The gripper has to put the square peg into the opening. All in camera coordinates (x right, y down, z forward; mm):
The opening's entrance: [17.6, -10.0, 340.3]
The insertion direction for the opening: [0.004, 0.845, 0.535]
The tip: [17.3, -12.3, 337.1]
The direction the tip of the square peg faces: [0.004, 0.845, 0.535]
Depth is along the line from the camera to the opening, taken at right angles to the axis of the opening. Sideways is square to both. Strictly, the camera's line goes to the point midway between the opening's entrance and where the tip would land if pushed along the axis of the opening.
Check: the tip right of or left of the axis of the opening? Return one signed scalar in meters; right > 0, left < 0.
-0.0003
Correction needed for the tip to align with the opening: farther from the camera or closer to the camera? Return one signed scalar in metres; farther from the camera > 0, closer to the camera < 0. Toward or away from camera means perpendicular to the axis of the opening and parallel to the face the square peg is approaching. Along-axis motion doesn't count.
0.0015
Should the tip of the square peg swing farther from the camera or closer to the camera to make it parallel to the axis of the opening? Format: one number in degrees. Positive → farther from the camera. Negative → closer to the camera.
0
